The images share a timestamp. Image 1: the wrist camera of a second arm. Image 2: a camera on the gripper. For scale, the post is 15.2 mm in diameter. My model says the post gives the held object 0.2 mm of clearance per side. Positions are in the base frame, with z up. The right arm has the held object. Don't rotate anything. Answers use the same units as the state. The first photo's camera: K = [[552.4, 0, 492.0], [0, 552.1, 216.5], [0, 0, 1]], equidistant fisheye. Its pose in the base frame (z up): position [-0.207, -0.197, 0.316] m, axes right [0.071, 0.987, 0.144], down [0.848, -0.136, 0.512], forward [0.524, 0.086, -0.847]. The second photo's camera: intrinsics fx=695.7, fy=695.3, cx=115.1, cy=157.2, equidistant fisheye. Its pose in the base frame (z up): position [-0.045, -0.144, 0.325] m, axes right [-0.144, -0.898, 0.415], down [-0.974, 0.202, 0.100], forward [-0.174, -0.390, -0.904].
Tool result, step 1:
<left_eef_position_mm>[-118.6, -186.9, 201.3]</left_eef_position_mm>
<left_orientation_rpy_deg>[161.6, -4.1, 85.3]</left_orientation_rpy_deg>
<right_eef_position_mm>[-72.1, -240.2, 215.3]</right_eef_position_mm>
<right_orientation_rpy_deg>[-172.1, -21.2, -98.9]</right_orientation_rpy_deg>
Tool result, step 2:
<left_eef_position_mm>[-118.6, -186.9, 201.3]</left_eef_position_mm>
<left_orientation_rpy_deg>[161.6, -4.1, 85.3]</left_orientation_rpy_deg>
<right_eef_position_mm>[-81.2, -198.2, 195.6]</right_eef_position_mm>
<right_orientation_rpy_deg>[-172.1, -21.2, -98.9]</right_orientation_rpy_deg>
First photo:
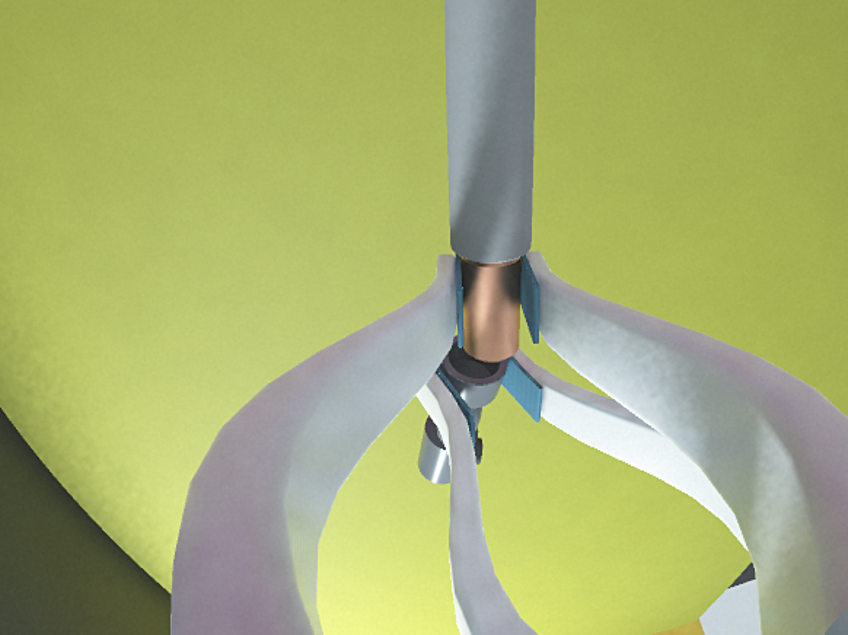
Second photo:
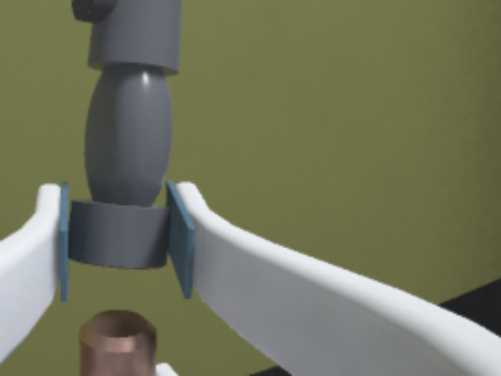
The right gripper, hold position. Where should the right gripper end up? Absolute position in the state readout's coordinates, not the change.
[-81.2, -198.2, 195.6]

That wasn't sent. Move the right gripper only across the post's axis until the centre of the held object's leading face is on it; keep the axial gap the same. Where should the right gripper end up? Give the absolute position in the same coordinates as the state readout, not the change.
[-82.3, -194.4, 204.4]

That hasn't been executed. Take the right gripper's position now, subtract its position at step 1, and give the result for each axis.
[-9.1, 42.0, -19.7]
